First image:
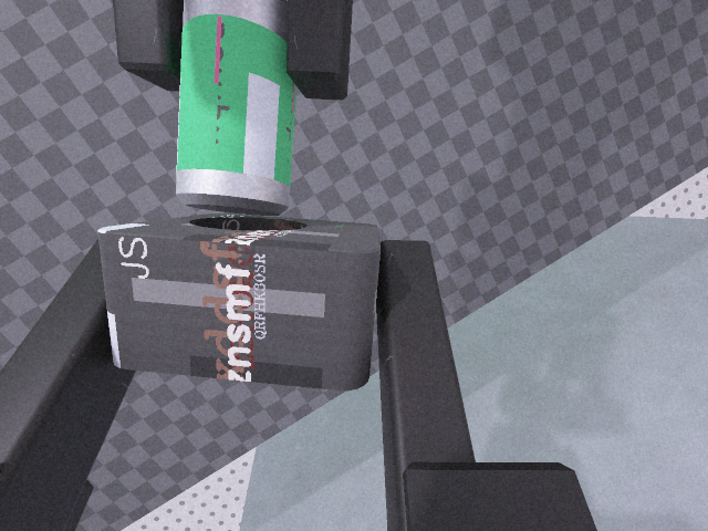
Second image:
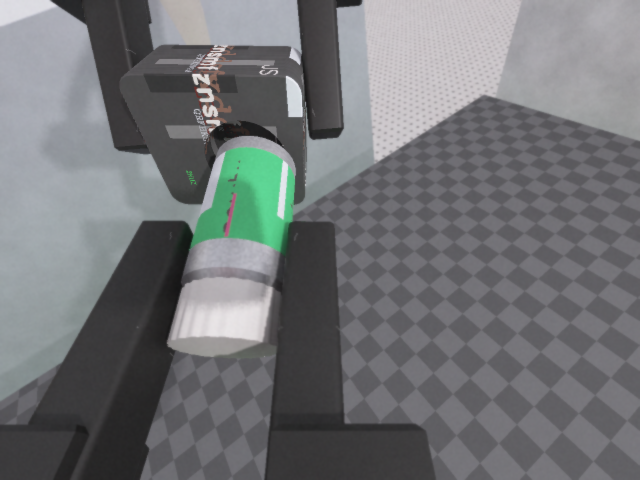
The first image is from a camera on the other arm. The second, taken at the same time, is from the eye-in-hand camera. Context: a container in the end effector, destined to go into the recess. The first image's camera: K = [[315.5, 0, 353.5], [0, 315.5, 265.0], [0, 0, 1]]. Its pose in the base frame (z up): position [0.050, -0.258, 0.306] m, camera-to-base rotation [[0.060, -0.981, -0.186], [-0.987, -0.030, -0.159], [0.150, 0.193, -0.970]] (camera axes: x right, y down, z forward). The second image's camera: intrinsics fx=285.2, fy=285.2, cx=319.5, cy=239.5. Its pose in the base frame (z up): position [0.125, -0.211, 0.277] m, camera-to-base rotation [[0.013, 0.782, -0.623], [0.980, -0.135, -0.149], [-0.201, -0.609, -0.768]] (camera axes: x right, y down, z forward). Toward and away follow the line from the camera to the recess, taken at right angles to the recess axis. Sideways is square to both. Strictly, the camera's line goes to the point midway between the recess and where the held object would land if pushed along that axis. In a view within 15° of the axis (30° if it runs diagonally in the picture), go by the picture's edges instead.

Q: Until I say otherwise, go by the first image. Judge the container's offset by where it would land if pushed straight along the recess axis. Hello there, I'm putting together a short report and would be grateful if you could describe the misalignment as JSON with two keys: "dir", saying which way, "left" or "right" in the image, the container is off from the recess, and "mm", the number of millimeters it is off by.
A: {"dir": "left", "mm": 3.7}
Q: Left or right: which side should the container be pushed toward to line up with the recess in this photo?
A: right
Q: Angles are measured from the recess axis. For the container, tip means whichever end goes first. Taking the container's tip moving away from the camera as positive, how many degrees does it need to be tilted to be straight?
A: 8°
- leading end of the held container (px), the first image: [235, 210]
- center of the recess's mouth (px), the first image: [251, 223]
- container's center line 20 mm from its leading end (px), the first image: [239, 126]
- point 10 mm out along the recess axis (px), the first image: [251, 181]
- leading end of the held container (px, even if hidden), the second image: [257, 164]
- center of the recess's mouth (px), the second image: [247, 160]
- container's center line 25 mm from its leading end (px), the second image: [246, 226]
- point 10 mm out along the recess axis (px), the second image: [241, 178]
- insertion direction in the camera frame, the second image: [0.00, -0.75, 0.66]
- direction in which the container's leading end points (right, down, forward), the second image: [0.00, -0.85, 0.53]
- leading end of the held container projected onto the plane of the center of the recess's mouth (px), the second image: [258, 159]
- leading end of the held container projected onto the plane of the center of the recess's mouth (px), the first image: [235, 222]
